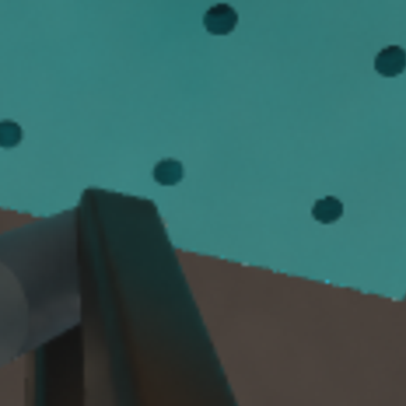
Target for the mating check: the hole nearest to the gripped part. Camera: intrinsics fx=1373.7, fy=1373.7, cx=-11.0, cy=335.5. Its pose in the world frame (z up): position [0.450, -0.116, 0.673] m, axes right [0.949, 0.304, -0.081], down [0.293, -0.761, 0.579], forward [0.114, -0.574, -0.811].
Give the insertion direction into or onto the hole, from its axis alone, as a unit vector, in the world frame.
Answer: [0.00, 0.00, -1.00]

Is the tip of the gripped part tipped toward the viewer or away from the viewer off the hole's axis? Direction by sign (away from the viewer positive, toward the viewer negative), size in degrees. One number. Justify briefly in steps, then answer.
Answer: Tip at (166, 221)
30 mm back along its center line: (77, 262)
If it were straight, that would be at (173, 368)
The difference has a component of 89.9 px toward the viewer
At about 7.98 px/mm, that's 89.9 / 7.98 = 11.3 mm
Its tail end leans asin(11.3 / 30) = 22° that way, so its tip points away from the viewer
So: +22

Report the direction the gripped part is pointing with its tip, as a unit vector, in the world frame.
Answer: [0.44, -0.21, -0.87]

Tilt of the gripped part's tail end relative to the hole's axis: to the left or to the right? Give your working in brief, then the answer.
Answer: Tip at (166, 221)
30 mm back along its center line: (77, 262)
If it were straight, that would be at (173, 368)
The difference has a component of 90.0 px to the left
At about 9.73 px/mm, that's 90.0 / 9.73 = 9.2 mm
Its tail end leans asin(9.2 / 30) = 18° that way, so its tip points to the right
So: left

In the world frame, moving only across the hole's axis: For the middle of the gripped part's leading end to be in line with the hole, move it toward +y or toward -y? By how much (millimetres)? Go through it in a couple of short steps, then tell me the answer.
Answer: Move to the right ≈ 0.5 mm, along [0.91, 0.41, 0.00]
Move away from the viewer ≈ 0.2 mm, along [0.41, -0.91, 0.00]
y: 0.5 × 0.41 + 0.2 × -0.91 = 0.0 mm
So: 0.0 mm

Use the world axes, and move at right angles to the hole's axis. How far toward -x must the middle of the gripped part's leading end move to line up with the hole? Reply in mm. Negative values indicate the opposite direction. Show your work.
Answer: Move to the right ≈ 0.5 mm, along [0.91, 0.41, 0.00]
Move away from the viewer ≈ 0.2 mm, along [0.41, -0.91, 0.00]
x: 0.5 × 0.91 + 0.2 × 0.41 = 0.5 mm
So: -0.5

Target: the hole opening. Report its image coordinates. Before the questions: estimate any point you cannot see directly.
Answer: (168, 172)

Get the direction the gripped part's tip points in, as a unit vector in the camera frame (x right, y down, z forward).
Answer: [0.42, -0.22, 0.88]

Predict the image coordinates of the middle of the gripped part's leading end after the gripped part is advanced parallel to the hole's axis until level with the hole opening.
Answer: (164, 171)

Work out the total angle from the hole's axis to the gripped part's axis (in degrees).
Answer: 29°

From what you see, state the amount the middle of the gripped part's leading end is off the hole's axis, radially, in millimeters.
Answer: 0.5 mm
